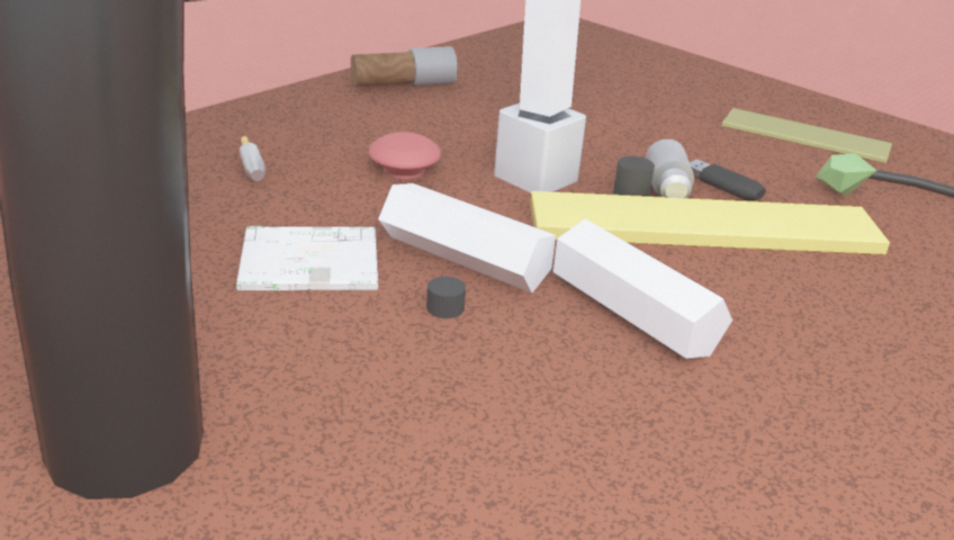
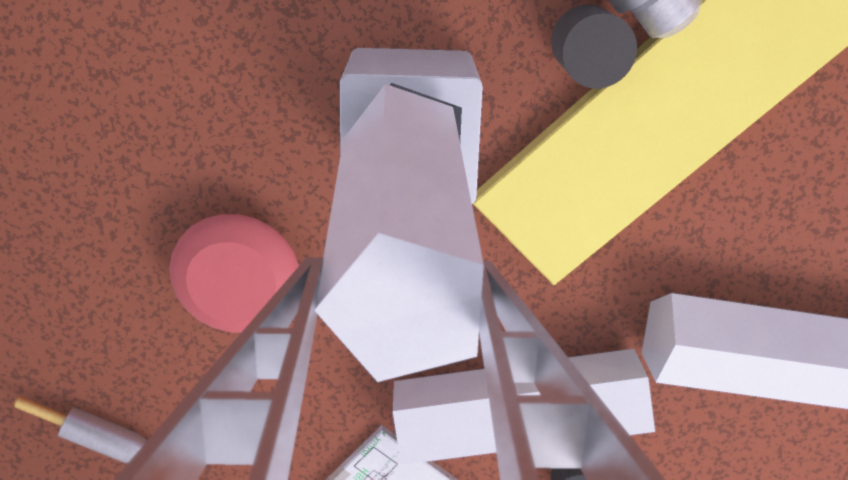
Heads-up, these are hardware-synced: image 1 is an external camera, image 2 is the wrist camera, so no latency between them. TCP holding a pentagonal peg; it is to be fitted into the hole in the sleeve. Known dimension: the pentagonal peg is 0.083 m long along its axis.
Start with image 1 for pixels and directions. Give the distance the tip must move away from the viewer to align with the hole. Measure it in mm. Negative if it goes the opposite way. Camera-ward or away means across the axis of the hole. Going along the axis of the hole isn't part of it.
-2.5
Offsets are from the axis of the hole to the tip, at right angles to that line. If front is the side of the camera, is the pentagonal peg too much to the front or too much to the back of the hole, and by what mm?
Too much to the back, 2.5 mm.
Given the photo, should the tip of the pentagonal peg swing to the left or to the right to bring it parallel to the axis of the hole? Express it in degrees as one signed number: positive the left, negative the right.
1.8
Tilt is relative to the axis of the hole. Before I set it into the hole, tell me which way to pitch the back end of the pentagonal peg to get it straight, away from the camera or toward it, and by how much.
Away from the camera by 4.3°
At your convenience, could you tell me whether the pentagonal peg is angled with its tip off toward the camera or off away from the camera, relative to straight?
Away
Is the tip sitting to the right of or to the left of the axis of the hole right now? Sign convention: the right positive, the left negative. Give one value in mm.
-0.2
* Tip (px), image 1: (543, 104)
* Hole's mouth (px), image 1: (542, 113)
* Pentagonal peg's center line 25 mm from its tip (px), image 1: (546, 62)
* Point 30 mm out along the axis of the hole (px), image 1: (548, 61)
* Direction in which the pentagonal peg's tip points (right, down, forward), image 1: [-0.03, 0.82, 0.57]
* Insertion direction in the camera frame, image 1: [-0.07, 0.86, 0.51]
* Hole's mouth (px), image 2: (409, 142)
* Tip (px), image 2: (403, 139)
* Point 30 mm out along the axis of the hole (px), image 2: (409, 178)
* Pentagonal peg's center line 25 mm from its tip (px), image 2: (403, 177)
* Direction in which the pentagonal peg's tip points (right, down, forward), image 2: [-0.03, -0.46, 0.89]
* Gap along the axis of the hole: 4.3 mm
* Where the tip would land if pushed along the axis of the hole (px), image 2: (403, 135)
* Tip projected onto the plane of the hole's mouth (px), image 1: (542, 111)
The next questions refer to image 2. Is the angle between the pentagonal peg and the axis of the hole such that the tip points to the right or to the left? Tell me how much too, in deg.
1.3 degrees left
